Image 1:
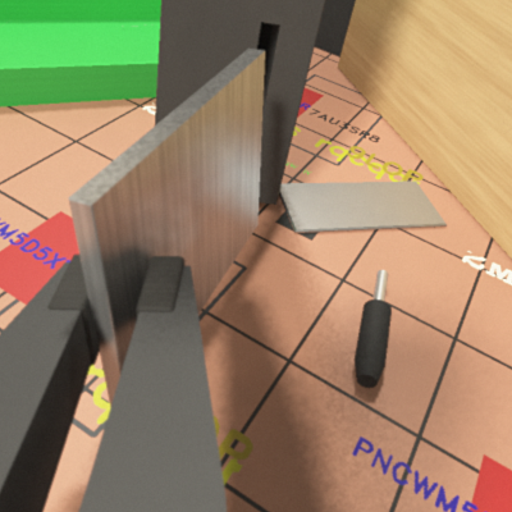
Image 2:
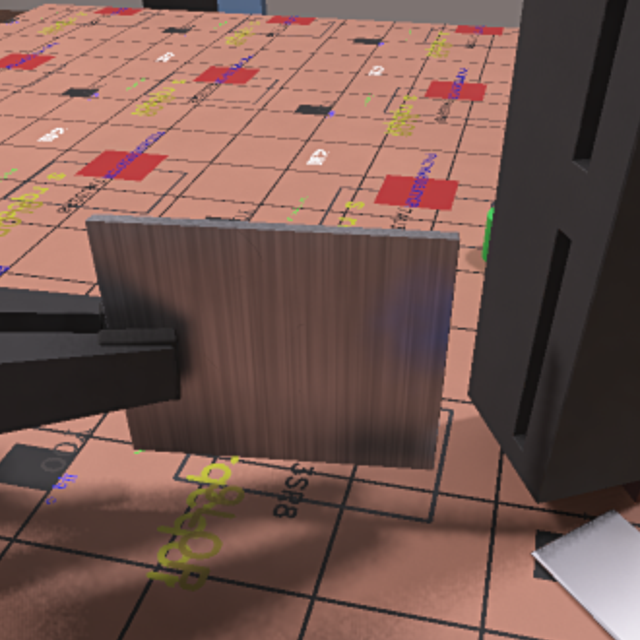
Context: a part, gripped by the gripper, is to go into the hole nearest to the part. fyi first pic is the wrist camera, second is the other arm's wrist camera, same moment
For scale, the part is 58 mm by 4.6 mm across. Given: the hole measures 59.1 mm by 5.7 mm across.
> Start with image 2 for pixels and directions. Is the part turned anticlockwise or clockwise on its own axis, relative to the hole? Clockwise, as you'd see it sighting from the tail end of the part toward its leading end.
Anticlockwise
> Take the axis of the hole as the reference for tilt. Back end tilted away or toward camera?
away
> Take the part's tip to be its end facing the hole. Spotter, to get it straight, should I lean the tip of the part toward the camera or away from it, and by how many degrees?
Away from the camera, 16°
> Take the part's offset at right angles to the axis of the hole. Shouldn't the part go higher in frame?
No
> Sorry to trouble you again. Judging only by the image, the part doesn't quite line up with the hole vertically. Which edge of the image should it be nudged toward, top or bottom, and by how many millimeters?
Bottom, 1.4 mm
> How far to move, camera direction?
1.1 mm away from the camera.
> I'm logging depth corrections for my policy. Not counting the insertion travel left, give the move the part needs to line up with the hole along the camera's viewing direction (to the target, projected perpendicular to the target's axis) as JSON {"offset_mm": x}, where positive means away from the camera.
{"offset_mm": 1.1}
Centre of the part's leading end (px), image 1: (254, 145)
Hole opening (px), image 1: (255, 110)
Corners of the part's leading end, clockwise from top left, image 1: (249, 47), (265, 50), (257, 224), (244, 221)
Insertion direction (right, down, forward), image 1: [0.02, -0.64, 0.77]
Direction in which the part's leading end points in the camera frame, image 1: [0.37, -0.54, 0.76]
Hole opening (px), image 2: (537, 352)
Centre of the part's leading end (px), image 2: (445, 363)
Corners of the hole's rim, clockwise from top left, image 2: (557, 228), (571, 240), (522, 450), (512, 436)
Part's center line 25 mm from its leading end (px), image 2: (336, 356)
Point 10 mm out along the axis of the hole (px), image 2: (499, 359)
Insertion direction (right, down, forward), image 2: [0.96, -0.20, 0.19]
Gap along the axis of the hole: 23.6 mm
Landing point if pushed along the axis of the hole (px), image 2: (539, 345)
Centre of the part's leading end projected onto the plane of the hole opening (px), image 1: (255, 105)
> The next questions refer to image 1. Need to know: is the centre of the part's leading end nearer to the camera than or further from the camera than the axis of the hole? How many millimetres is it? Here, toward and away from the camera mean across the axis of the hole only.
Nearer, 1.8 mm
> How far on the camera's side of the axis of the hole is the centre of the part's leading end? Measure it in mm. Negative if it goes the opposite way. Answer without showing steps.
1.8
